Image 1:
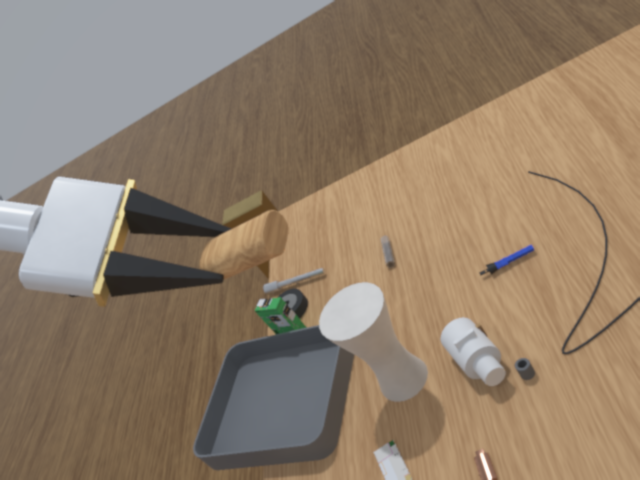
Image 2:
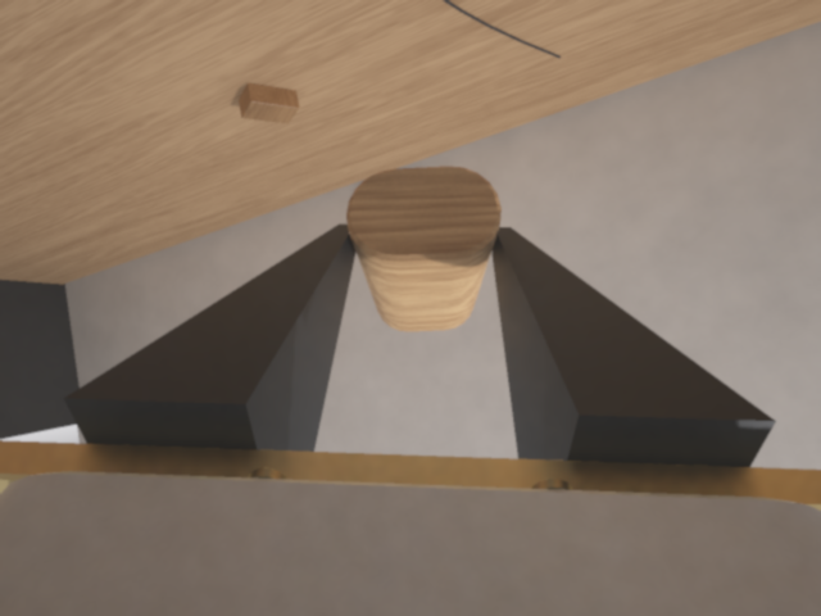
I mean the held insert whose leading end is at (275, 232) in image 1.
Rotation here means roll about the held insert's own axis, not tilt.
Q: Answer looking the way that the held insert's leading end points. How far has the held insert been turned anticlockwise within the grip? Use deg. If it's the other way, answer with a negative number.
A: 4

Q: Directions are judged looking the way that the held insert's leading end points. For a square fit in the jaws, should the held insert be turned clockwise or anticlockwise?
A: Clockwise

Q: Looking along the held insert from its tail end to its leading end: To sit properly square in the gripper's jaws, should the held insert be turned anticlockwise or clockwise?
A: Clockwise
